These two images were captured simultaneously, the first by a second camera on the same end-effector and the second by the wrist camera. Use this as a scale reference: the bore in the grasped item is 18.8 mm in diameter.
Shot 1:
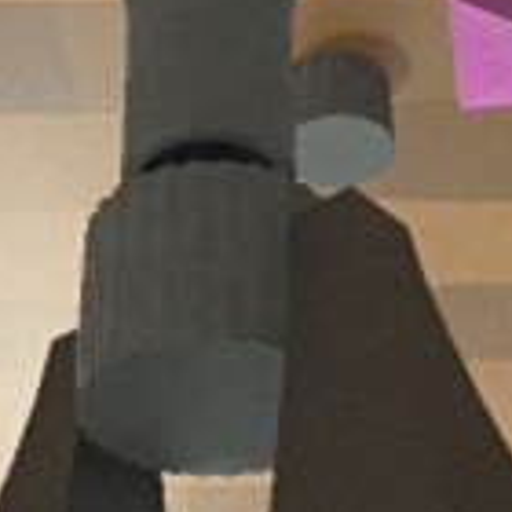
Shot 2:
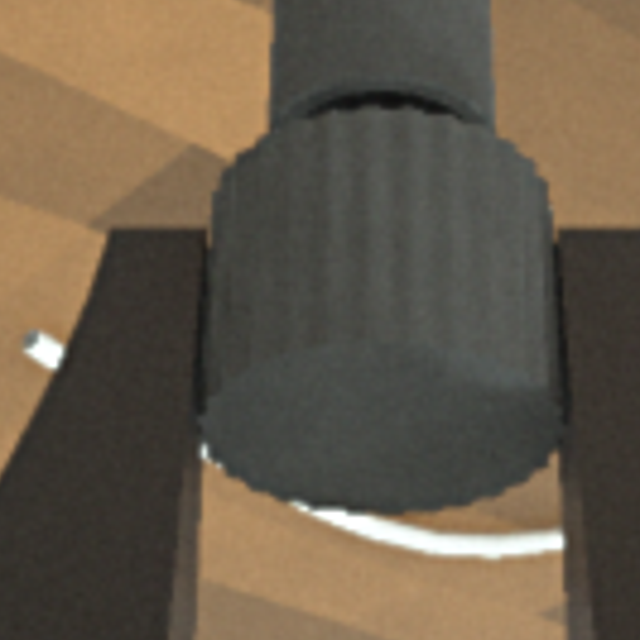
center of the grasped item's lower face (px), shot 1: (214, 241)
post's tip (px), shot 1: (209, 185)
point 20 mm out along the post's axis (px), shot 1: (208, 367)
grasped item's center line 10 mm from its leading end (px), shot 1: (214, 332)
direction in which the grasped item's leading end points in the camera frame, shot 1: [0.00, -0.79, 0.61]
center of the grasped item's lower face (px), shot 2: (381, 210)
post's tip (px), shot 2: (381, 149)
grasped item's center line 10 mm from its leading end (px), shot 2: (381, 329)
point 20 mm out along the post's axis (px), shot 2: (381, 384)
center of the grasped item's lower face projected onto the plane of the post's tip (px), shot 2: (381, 142)
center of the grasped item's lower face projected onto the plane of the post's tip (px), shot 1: (214, 189)

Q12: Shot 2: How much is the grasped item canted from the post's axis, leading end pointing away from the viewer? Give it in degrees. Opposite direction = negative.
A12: 0

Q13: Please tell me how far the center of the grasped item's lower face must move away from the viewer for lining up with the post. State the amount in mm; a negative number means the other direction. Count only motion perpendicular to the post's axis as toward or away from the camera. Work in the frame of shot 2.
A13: +0.8

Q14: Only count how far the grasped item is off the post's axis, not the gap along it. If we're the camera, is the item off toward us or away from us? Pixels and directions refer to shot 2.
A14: toward us
